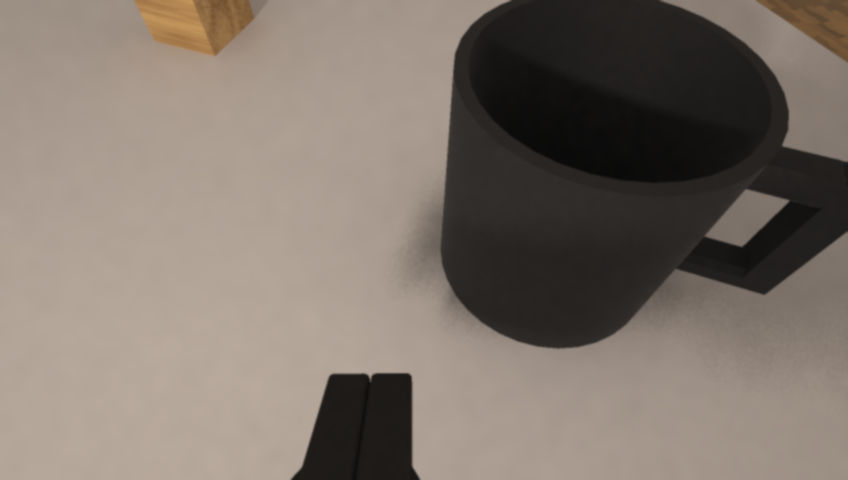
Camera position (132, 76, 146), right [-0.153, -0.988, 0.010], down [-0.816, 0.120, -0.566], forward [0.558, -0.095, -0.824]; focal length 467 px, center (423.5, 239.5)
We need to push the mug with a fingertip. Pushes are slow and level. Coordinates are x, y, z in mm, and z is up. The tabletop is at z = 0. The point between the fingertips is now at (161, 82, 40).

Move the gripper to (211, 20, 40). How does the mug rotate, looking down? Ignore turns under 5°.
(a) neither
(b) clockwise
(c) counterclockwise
a

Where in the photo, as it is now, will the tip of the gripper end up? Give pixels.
(568, 202)

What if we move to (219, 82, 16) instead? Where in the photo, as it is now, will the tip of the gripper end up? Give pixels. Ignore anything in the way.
(361, 250)

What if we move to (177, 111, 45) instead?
(237, 347)

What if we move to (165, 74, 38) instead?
(408, 383)

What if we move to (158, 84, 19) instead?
(374, 444)
